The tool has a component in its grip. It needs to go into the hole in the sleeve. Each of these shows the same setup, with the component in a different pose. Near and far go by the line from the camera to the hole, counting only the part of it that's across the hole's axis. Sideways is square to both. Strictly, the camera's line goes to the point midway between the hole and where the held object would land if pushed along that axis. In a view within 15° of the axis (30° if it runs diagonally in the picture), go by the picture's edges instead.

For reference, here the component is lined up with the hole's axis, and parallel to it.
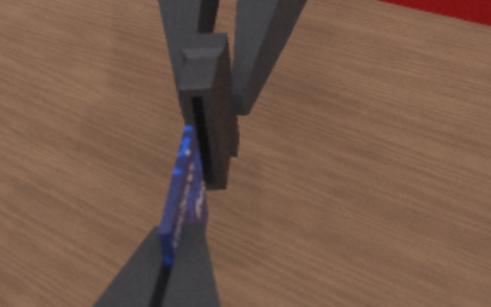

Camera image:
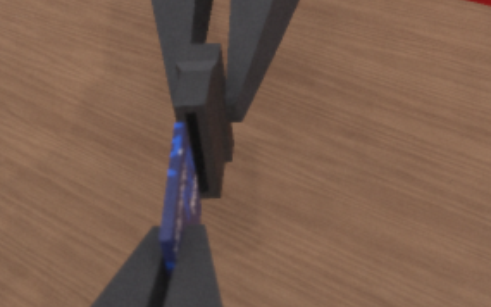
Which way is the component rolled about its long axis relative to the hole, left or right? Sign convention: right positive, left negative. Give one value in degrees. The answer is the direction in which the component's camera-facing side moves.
-1

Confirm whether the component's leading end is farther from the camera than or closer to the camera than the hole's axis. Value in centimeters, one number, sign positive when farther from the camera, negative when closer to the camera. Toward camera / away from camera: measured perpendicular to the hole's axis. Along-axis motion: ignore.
-0.64

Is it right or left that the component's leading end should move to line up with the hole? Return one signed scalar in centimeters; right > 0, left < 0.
0.15

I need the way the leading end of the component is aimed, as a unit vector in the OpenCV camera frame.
[-0.06, -0.56, 0.83]

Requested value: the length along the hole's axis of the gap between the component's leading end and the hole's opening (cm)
1.19

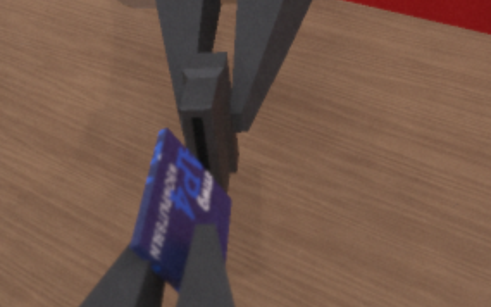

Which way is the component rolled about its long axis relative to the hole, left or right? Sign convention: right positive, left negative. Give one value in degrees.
-28

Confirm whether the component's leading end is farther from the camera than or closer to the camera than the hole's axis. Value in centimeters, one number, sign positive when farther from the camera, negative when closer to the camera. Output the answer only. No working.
-0.71

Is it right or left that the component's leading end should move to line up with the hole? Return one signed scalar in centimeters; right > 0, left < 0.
0.11

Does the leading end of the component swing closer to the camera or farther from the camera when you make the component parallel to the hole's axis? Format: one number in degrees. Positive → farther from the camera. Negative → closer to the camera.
4

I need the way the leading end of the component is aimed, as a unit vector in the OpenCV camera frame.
[0.00, -0.56, 0.83]

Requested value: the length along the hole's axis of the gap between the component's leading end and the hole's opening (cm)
1.16

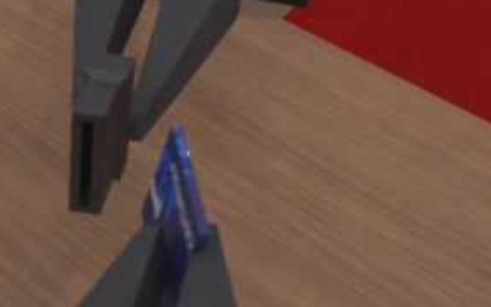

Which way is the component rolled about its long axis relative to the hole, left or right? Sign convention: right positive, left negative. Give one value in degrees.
11

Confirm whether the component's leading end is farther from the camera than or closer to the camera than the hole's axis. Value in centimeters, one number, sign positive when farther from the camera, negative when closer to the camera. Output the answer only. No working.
-1.09

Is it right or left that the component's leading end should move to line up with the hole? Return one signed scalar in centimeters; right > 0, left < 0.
-1.55

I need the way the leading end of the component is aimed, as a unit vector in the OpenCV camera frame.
[-0.28, -0.53, 0.80]

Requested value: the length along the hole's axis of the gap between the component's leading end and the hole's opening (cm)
0.66

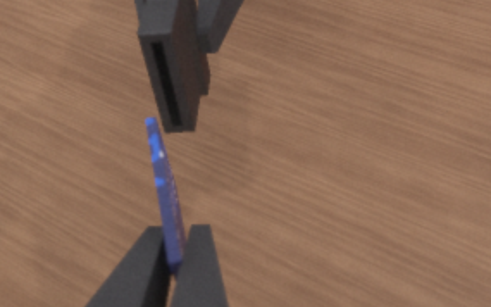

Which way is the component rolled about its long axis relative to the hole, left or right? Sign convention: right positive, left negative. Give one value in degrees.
2

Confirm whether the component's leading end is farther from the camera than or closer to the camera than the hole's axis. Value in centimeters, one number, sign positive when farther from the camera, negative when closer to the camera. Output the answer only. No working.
0.38

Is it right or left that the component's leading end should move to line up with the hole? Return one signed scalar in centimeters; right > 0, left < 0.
-0.16

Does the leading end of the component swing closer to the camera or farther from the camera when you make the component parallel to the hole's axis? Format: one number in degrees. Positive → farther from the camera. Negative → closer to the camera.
5

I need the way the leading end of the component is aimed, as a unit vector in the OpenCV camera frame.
[-0.26, -0.72, 0.64]

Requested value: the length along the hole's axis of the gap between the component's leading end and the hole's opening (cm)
1.71

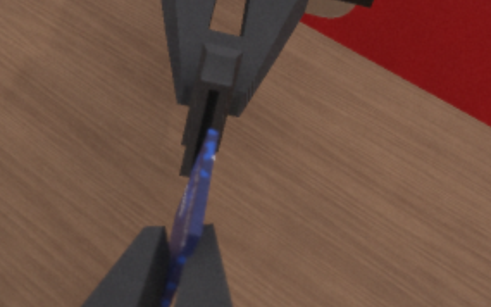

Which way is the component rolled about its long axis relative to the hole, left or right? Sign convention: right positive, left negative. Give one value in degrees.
7

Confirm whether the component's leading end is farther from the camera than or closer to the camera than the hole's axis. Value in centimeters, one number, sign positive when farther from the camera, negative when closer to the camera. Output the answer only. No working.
-0.21

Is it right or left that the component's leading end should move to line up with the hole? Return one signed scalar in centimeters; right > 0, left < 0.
-0.01

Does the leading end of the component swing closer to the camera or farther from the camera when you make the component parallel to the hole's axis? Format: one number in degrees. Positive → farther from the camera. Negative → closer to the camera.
0

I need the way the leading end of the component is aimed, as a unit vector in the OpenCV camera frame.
[0.00, -0.48, 0.88]

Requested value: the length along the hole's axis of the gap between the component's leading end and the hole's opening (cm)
1.93

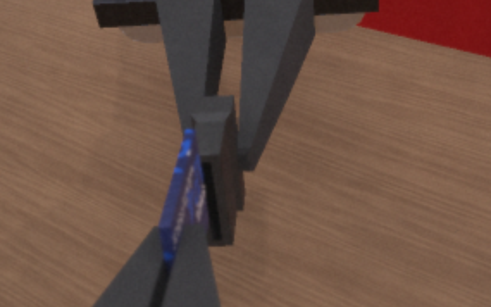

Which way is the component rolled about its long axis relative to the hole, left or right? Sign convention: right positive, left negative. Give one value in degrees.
0

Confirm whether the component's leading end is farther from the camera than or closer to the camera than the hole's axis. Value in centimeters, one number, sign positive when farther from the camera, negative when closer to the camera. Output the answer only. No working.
-1.62

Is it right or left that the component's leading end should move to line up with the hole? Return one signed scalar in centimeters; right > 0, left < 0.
0.43

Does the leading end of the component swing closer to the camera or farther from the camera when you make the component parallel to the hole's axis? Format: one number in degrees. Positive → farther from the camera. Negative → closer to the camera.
-3

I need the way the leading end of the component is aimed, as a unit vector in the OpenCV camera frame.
[0.01, -0.44, 0.90]

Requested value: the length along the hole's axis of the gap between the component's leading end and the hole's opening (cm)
1.15

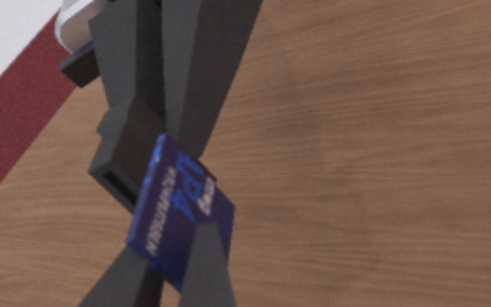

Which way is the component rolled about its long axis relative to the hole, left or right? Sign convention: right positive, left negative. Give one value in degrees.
1

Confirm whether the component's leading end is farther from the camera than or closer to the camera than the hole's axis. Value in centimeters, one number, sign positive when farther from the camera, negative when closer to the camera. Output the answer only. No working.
-1.43

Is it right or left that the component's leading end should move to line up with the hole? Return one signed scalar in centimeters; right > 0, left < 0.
-0.97

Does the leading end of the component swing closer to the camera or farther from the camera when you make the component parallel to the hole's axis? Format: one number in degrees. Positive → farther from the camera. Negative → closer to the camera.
0

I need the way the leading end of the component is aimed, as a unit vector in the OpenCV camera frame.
[0.02, -0.49, 0.87]

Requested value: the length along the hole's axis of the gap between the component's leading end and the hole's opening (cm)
0.08
